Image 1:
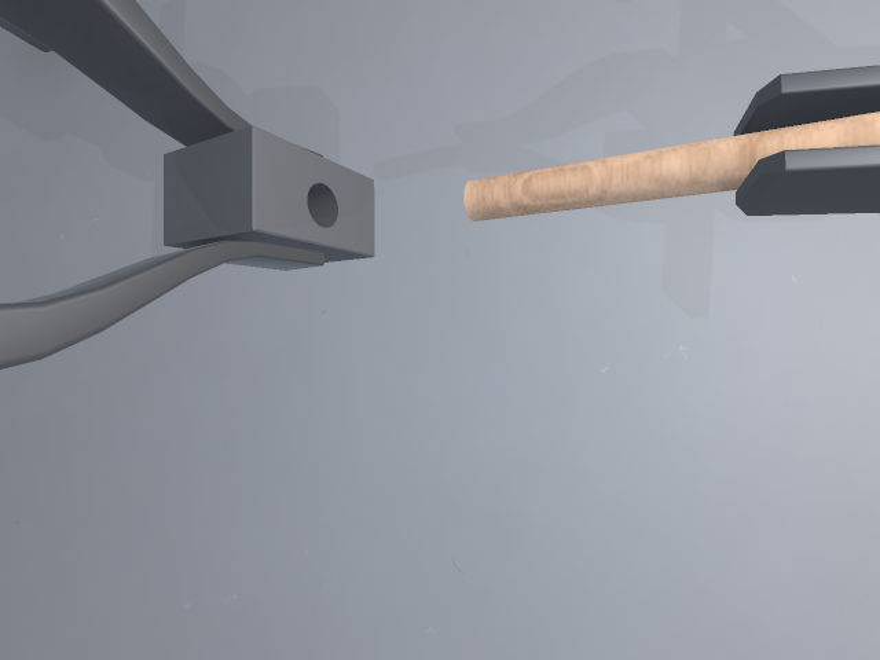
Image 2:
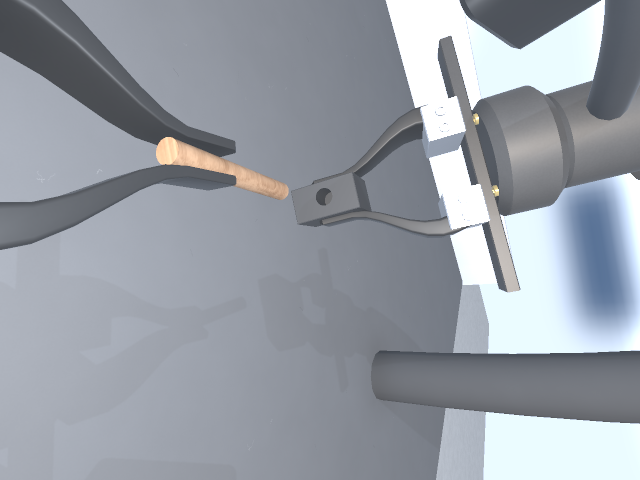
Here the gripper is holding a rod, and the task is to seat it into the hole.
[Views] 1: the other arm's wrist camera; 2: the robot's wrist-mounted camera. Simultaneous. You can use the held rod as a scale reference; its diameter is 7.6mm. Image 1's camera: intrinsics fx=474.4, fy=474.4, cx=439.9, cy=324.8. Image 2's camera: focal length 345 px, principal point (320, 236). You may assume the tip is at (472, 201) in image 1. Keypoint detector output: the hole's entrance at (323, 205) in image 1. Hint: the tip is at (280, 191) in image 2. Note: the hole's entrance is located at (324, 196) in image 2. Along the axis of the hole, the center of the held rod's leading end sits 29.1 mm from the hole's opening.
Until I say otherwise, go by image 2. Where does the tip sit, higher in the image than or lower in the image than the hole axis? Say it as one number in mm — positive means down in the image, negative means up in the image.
4.3
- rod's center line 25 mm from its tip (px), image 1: (610, 181)
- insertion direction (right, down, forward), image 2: [0.36, 0.03, 0.93]

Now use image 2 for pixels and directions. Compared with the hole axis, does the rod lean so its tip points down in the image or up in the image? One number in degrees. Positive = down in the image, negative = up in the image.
1
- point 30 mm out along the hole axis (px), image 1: (454, 181)
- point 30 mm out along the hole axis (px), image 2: (299, 187)
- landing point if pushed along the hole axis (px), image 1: (353, 220)
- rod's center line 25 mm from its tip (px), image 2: (249, 180)

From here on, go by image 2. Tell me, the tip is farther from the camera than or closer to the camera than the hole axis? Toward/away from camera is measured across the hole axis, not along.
farther

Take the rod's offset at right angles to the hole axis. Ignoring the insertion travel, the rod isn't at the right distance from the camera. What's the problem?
It's too far from the camera.

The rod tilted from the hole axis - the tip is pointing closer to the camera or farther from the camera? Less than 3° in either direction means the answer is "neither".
neither
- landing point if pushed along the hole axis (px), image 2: (306, 199)
